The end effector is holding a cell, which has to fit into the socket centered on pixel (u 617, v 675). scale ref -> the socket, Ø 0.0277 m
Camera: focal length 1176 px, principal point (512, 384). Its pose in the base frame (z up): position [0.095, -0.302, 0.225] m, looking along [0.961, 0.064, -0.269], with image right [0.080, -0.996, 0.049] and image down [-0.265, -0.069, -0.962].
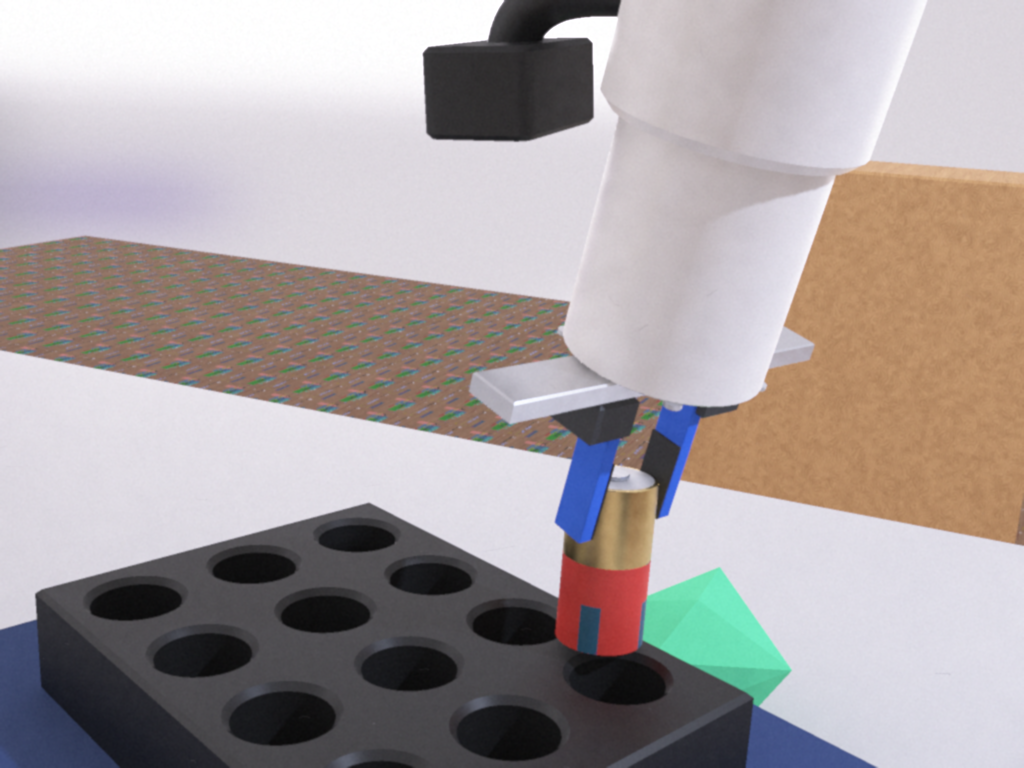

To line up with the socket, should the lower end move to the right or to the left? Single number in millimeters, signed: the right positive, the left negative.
6

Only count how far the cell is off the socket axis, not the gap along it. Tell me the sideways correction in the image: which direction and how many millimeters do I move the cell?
Right, 6 mm

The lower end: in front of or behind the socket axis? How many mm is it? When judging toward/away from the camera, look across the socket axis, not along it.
Behind, 16 mm

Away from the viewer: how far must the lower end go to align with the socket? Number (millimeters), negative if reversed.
-16

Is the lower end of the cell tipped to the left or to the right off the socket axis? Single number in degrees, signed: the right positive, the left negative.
-0.9

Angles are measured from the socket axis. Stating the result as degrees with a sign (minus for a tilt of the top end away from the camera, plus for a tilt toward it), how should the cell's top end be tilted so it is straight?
+3.1°

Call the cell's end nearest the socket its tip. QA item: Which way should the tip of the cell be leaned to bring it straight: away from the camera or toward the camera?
The tip should be leaned 3.1° away from the camera.

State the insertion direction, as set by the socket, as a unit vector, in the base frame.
[0.00, 0.00, -1.00]

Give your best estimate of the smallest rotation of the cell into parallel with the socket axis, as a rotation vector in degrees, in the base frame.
[-1, -3, 0]

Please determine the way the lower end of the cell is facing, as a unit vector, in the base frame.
[-0.05, 0.02, -1.00]

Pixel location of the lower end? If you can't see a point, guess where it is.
(598, 637)

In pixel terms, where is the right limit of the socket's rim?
(666, 680)

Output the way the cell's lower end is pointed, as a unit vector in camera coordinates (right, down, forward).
[-0.07, 0.97, 0.22]

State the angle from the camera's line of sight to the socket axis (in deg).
60.9 degrees

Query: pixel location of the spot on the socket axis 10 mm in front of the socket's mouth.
(620, 644)

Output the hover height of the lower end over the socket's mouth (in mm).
3 mm

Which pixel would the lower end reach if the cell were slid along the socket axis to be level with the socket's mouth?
(598, 646)

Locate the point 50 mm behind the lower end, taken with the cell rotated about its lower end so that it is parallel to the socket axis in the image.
(610, 479)

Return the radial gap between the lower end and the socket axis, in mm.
18 mm
